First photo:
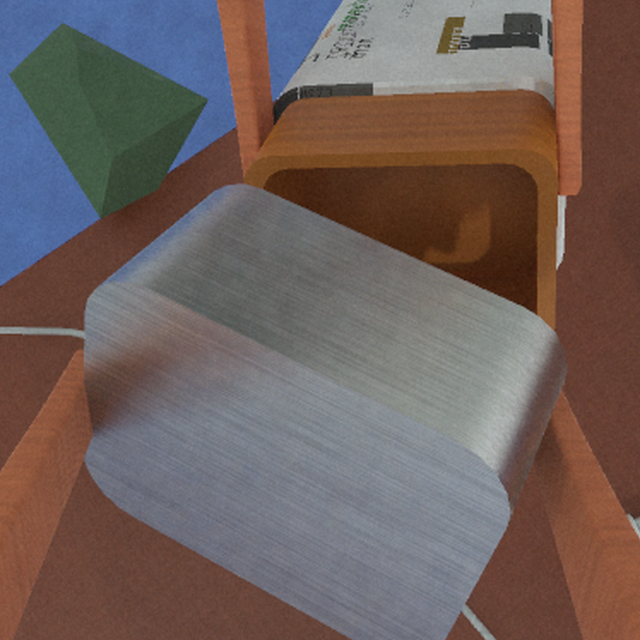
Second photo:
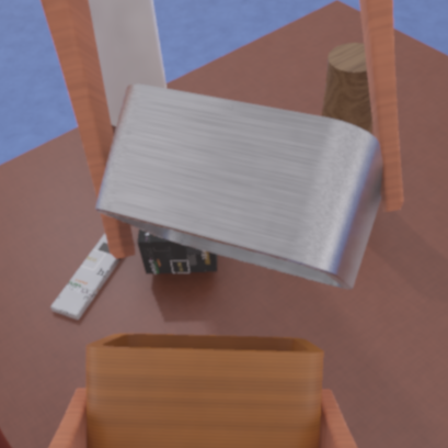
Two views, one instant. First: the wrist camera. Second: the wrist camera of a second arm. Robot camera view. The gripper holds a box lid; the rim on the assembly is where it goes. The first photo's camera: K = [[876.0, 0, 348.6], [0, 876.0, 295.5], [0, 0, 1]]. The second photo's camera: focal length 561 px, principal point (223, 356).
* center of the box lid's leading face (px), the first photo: (354, 362)
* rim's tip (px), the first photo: (401, 259)
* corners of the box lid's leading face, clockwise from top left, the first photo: (208, 162), (589, 335), (483, 536), (182, 381)
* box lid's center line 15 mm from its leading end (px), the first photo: (304, 432)
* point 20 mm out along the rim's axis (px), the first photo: (382, 338)
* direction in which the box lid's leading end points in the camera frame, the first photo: [0.42, -0.53, 0.74]
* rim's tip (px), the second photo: (207, 341)
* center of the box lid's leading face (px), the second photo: (230, 252)
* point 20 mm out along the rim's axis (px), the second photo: (209, 245)
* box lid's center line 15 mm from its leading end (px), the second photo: (250, 184)
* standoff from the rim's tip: 19 mm
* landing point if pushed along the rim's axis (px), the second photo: (228, 340)
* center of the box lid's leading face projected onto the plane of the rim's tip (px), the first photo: (375, 286)
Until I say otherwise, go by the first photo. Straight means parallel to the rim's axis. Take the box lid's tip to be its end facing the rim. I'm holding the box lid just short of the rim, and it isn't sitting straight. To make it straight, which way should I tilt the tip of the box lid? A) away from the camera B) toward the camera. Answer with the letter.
A
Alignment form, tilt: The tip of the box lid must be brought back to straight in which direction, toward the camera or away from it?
The tip must be brought back 4.2° away from the camera.
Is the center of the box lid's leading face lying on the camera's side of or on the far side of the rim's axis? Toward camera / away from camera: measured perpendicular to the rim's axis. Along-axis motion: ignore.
far side
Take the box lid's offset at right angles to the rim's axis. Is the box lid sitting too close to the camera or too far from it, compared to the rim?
Too far
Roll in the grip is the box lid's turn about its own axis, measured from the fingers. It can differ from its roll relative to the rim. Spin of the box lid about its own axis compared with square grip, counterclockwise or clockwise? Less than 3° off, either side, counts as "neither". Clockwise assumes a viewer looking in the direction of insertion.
clockwise
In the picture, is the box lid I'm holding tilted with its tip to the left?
No
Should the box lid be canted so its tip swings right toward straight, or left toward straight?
Left
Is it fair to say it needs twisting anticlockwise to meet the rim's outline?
Yes
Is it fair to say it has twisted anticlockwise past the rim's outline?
No
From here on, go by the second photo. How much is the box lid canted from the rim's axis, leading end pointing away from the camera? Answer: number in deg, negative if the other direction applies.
0.4
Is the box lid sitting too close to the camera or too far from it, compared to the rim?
Too far
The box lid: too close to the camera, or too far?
Too far
